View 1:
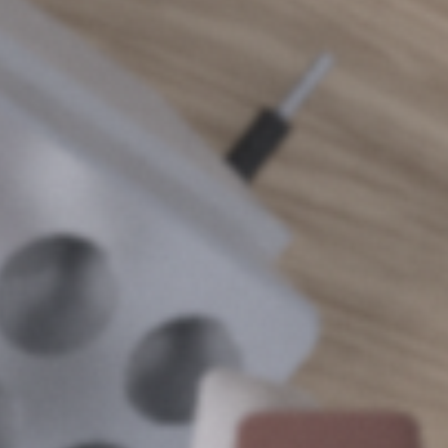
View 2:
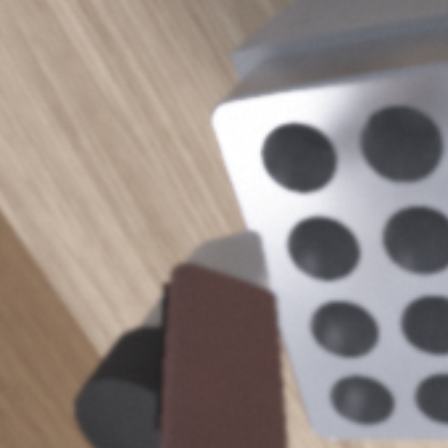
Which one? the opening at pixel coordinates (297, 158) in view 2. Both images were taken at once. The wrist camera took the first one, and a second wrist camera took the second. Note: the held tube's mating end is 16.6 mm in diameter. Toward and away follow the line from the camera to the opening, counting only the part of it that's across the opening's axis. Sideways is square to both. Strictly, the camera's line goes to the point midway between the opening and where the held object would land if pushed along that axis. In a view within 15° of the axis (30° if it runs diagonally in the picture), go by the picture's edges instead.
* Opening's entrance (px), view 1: x=184, y=371
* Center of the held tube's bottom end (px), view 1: x=218, y=382
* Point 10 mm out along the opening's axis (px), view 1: x=206, y=407
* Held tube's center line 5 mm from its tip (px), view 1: x=231, y=403
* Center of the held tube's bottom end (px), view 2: x=253, y=237
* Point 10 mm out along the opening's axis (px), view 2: x=285, y=178
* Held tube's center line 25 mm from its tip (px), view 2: x=209, y=308
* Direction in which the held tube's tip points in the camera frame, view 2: [0.35, -0.58, 0.74]
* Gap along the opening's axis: 20.0 mm
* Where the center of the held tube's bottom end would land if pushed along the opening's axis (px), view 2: x=280, y=193
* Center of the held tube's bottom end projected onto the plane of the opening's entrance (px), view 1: x=170, y=311

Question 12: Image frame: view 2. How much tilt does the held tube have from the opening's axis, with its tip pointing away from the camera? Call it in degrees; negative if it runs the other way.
0.0

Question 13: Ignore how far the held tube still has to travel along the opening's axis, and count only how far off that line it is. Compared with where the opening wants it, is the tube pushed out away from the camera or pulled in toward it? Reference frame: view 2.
Pushed out

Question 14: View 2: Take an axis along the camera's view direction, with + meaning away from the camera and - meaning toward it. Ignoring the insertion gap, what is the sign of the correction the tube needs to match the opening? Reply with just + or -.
-

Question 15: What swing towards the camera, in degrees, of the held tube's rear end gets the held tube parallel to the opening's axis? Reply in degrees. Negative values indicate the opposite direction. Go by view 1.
0.0
